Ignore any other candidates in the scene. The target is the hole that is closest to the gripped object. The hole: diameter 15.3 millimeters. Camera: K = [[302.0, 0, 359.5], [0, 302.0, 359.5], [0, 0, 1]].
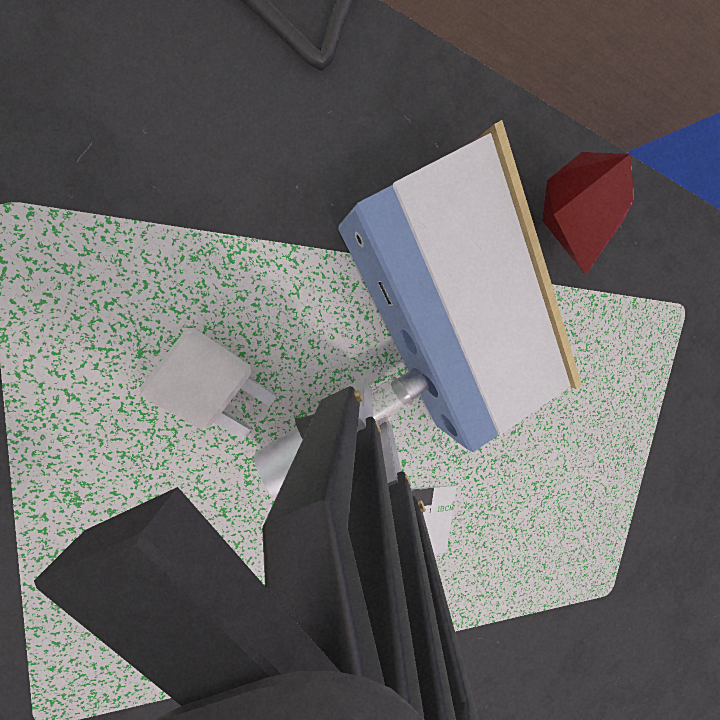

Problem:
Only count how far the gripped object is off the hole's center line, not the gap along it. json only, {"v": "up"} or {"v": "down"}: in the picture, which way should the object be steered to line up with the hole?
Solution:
{"v": "down"}
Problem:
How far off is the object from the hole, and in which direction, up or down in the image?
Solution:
5.4 mm up
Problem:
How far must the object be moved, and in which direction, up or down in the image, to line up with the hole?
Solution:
5.4 mm down
